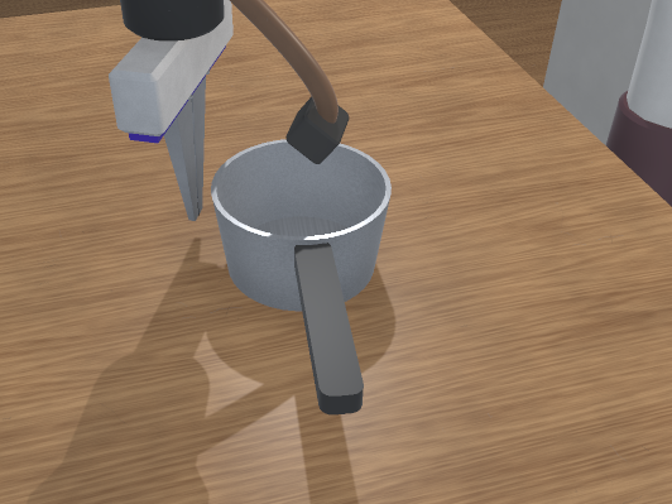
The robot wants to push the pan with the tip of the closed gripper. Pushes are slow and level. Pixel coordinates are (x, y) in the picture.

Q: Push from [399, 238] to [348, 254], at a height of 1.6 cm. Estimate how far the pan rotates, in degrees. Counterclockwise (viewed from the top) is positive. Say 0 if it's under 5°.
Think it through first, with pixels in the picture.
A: In the picture, it goes mostly left.
The center of mass is at [302, 239]. Projected to the push's height, it's at [302, 251].
The push's line passes below the center of mass.
Pushing left, below the center of mass, turns it clockwise.
Answer: -14
